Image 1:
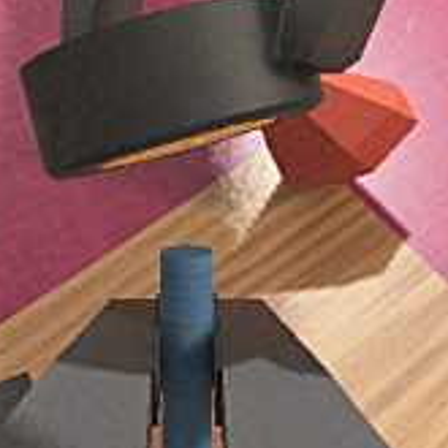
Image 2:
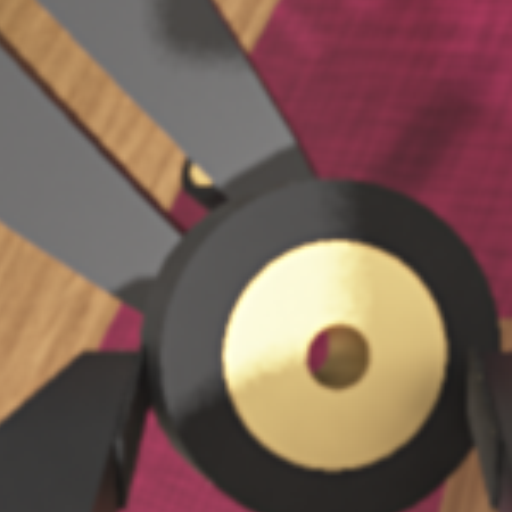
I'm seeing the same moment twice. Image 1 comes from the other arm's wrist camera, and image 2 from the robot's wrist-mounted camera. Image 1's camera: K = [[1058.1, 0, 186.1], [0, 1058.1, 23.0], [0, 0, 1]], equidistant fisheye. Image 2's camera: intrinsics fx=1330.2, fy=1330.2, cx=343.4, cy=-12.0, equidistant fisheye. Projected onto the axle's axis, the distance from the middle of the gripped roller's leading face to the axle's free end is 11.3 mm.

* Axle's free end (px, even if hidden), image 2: (269, 295)
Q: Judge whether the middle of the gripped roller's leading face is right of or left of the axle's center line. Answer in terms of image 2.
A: Right
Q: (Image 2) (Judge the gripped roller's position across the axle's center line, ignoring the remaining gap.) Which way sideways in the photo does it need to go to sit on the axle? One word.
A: left
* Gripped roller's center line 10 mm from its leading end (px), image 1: (164, 61)
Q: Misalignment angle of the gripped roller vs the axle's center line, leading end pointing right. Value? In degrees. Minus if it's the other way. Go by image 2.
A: -19
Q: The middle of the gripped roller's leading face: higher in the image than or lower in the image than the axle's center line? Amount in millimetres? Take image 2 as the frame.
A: 4.1 mm lower
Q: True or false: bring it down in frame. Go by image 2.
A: False
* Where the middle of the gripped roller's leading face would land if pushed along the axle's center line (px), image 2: (305, 331)
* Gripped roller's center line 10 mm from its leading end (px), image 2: (328, 354)
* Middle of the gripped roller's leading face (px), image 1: (187, 144)
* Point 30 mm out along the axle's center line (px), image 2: (243, 329)
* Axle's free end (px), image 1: (186, 251)
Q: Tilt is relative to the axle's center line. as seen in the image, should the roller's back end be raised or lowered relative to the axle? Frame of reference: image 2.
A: it should be lowered.
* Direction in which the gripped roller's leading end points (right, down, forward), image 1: [0.27, 0.95, -0.16]
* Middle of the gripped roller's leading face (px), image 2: (299, 346)
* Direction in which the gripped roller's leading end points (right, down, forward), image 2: [-0.31, 0.18, 0.93]
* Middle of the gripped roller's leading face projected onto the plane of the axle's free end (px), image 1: (187, 239)
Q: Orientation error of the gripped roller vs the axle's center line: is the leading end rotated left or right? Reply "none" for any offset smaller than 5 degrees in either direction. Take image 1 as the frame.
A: Right
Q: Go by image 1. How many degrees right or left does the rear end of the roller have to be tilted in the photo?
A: 16° right.
